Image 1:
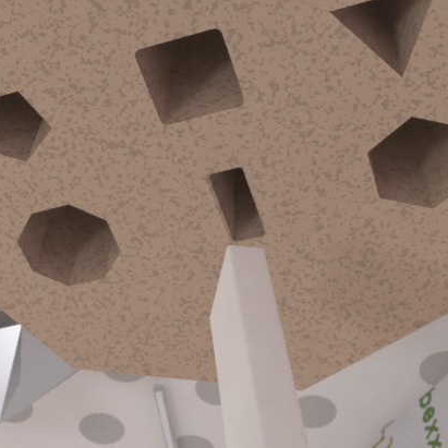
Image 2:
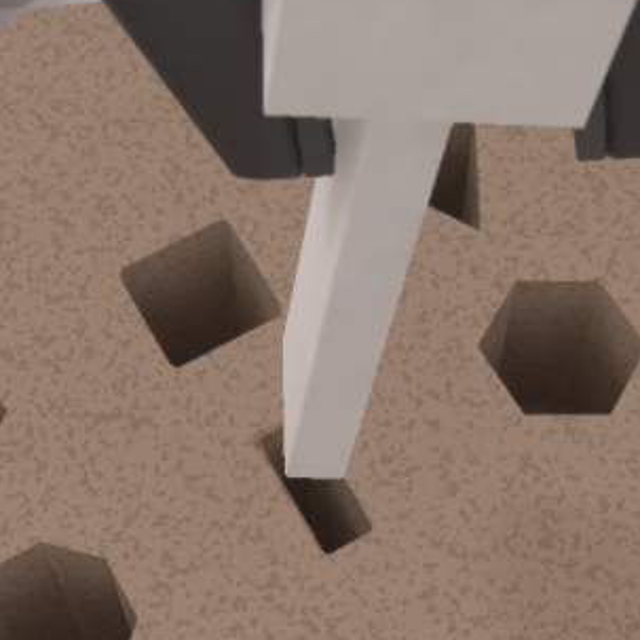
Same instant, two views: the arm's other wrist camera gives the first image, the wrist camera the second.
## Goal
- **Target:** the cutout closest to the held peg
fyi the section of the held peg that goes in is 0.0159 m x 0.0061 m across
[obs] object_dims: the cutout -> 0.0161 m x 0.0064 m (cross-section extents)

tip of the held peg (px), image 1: [236, 285]
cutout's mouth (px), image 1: [237, 207]
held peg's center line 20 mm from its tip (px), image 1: [251, 373]
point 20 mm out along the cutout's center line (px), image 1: [236, 277]
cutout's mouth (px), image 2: [315, 481]
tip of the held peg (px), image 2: [313, 406]
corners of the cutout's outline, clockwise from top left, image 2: [256, 437], [304, 412], [375, 527], [326, 555]
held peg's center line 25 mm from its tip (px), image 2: [342, 288]
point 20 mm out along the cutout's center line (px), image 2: [313, 412]
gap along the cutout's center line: 21.7 mm
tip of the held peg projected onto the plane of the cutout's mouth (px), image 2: [315, 482]
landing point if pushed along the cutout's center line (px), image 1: [237, 207]
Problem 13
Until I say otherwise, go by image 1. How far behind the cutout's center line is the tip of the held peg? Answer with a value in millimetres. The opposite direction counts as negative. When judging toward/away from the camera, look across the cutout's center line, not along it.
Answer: 0.0
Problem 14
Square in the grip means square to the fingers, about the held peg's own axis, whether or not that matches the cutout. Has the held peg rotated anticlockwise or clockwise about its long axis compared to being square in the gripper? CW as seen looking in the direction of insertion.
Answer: anticlockwise
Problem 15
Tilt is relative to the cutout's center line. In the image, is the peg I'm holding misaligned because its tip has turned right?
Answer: No
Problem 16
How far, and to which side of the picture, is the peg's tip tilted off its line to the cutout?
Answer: 7° to the left
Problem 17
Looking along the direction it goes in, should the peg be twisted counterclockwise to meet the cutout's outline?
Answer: Yes.
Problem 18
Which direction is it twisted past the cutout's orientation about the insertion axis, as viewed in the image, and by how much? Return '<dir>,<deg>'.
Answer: clockwise,28
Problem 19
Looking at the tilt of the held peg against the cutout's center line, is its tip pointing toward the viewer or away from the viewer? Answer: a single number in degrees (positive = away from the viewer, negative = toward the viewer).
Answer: 1
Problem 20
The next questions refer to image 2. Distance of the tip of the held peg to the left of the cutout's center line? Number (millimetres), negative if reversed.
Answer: 0.0
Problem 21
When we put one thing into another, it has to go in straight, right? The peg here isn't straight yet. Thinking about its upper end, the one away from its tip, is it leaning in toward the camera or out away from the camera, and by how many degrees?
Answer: Out away from the camera, 2 degrees.
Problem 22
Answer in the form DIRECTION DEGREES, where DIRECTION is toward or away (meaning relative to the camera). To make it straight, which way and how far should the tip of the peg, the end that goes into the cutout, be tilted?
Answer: away 2
